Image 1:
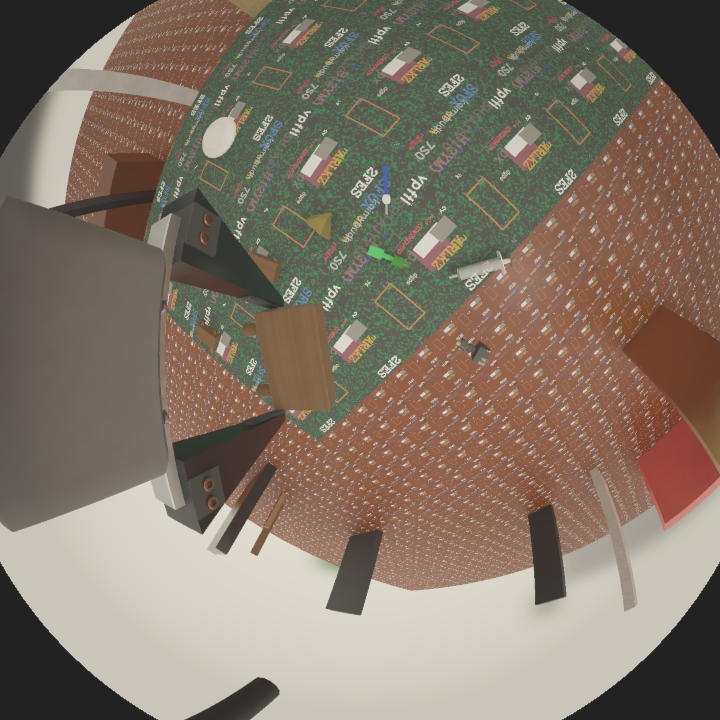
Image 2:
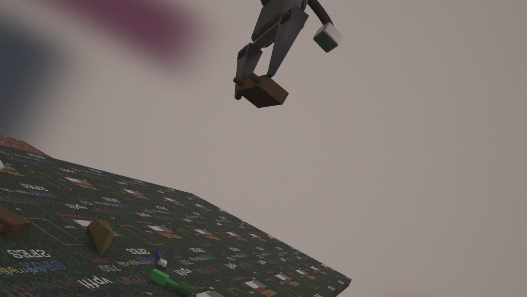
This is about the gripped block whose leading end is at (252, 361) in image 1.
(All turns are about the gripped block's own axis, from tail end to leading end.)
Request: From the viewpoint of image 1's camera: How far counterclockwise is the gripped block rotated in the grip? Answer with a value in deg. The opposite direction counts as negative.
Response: +19
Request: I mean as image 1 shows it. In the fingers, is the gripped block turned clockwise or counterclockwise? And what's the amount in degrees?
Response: counterclockwise, 19°
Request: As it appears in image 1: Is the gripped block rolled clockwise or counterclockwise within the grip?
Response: counterclockwise
